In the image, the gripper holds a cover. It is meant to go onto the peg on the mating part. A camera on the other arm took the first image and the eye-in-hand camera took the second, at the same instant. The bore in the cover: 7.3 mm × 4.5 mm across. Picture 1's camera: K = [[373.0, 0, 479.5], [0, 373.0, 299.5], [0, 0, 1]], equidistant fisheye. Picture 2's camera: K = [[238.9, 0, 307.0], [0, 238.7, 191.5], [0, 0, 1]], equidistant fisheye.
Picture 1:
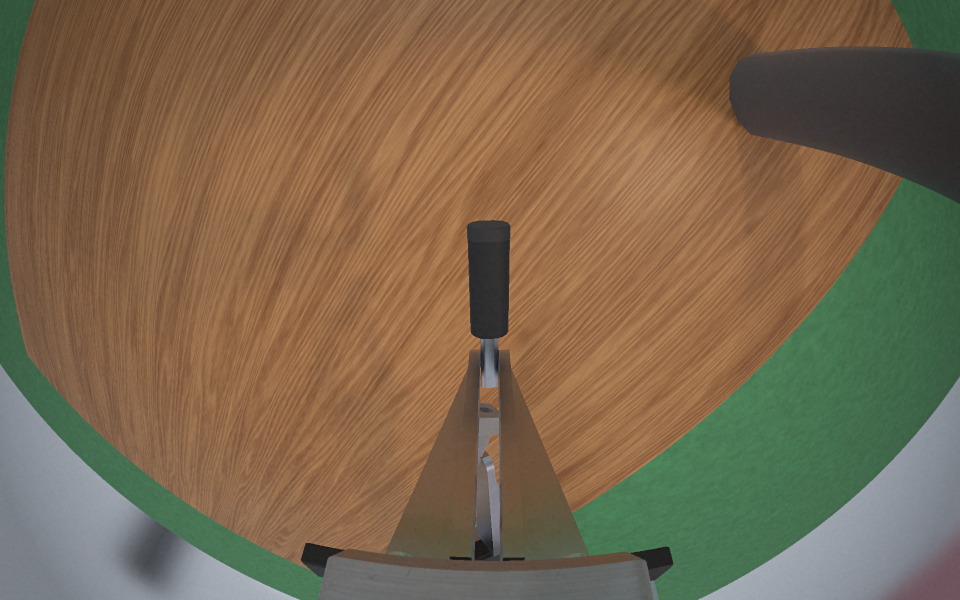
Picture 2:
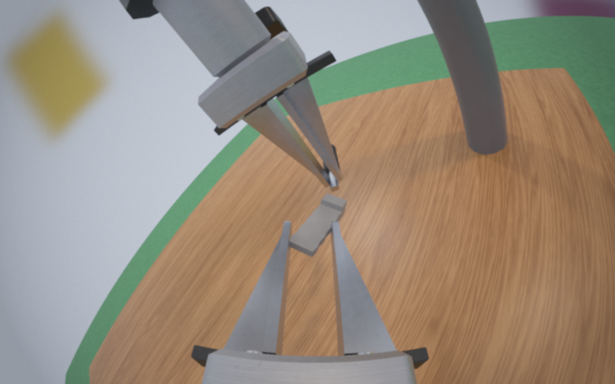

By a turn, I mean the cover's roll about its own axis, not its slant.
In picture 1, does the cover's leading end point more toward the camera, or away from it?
Toward
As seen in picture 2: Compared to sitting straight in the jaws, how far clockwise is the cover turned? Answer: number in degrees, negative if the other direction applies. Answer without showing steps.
6
